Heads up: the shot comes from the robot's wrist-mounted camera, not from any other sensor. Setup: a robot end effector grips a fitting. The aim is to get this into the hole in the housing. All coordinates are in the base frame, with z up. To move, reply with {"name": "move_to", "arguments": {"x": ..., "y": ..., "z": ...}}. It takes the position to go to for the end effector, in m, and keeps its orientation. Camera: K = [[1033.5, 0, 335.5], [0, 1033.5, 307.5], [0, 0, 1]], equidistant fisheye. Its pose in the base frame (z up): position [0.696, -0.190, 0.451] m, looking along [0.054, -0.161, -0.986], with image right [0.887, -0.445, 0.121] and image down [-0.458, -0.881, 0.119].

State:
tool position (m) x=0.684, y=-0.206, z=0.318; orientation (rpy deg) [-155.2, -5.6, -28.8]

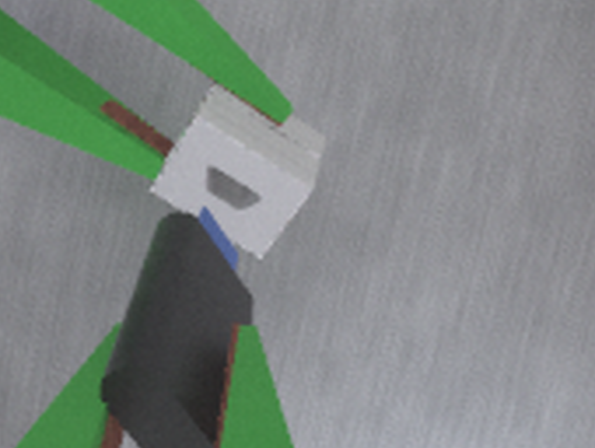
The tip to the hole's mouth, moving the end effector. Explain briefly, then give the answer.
Now at x=0.684, y=-0.206, z=0.318
Move by x=0.006, y=0.005, z=-0.019
x: 0.684 + 0.006 = 0.690
y: -0.206 + 0.005 = -0.201
z: 0.318 - 0.019 = 0.299
So: {"name": "move_to", "arguments": {"x": 0.690, "y": -0.201, "z": 0.299}}
